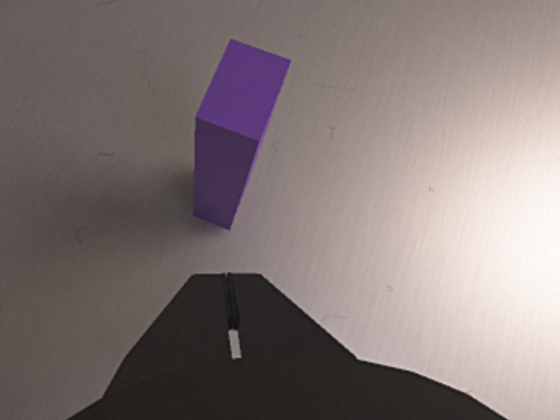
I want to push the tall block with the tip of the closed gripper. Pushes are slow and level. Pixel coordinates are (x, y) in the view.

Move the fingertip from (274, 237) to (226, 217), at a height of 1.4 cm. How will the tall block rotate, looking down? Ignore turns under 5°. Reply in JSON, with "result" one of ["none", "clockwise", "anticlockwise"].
{"result": "clockwise"}

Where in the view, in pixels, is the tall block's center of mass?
(230, 157)

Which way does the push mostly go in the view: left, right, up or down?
left
